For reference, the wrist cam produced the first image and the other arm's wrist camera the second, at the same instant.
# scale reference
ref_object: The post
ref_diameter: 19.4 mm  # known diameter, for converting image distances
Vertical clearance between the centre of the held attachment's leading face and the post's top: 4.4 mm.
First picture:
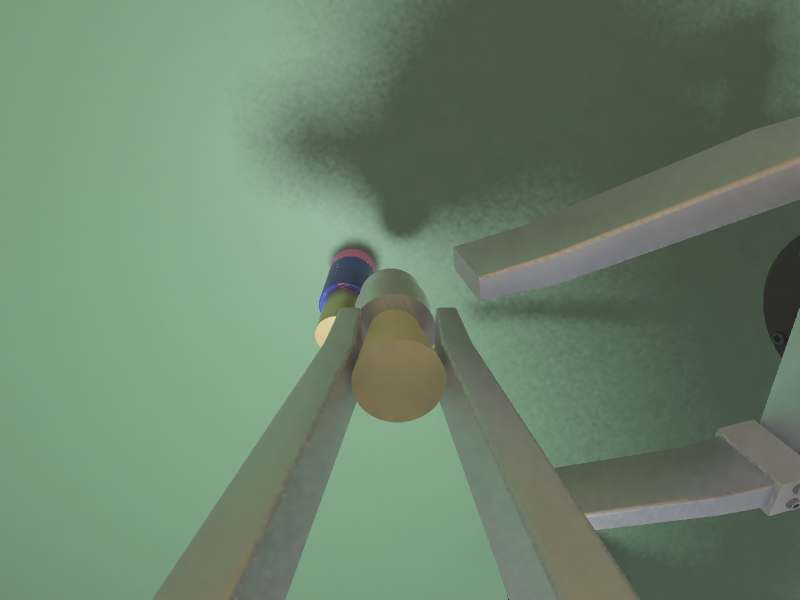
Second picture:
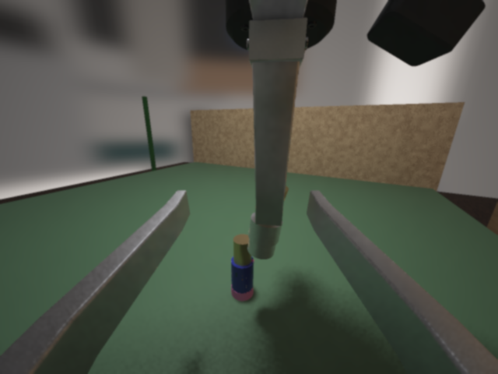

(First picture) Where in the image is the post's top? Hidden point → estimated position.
[338, 336]
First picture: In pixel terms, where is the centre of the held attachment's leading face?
[390, 298]
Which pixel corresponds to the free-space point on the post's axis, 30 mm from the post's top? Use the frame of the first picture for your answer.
[327, 381]
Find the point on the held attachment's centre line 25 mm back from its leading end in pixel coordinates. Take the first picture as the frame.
[393, 323]
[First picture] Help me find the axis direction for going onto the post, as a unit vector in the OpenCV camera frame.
[0.00, -0.47, 0.88]
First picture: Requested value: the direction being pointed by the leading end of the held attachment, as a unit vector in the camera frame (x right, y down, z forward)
[-0.05, -0.35, 0.94]
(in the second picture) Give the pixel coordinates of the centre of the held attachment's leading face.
[260, 250]
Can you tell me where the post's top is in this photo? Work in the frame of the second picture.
[242, 239]
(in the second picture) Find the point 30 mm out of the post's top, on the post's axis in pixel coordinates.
[242, 212]
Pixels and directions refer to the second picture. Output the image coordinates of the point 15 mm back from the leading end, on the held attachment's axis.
[263, 236]
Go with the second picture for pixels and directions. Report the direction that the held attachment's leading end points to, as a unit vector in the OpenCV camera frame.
[-0.13, 0.92, 0.36]
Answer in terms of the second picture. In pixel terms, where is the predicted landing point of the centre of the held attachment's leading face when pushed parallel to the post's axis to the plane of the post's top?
[260, 254]
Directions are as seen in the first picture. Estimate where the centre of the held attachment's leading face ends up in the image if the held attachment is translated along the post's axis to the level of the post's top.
[391, 293]
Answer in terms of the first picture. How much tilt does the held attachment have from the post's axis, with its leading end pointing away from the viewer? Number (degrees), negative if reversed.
7.8
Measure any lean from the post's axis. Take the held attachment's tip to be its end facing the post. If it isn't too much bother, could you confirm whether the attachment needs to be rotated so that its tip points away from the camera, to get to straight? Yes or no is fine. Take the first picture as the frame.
No
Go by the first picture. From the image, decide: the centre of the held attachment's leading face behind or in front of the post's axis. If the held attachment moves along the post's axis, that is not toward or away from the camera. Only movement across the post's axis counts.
In front
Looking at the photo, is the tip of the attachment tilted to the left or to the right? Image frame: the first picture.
To the left.
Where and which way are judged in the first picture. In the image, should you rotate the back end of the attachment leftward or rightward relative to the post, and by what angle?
Leftward, 1.8°
